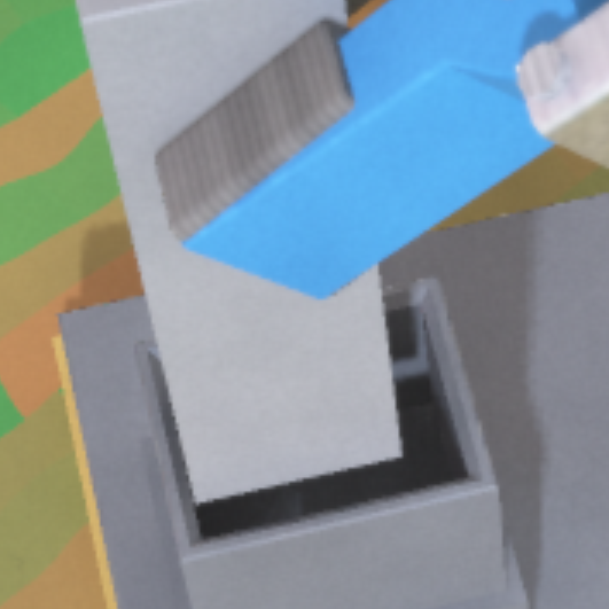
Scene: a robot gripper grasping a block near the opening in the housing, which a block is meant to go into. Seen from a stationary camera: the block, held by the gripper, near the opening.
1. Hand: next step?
Shift the block 0.32 cm right. Then push it straight in.

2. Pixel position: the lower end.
[284, 418]

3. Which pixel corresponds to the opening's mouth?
[312, 413]

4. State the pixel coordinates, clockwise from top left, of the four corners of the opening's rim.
[160, 355], [420, 297], [468, 471], [200, 534]

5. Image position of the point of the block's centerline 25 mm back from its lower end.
[261, 294]

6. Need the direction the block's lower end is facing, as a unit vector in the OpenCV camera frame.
[-0.01, 0.53, 0.85]

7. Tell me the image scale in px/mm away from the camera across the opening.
7.8

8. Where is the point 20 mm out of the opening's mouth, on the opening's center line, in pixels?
[296, 315]

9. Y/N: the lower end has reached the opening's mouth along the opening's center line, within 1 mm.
yes

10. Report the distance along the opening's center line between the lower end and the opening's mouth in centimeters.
0.02 cm

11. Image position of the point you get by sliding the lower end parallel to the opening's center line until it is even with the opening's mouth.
[284, 419]
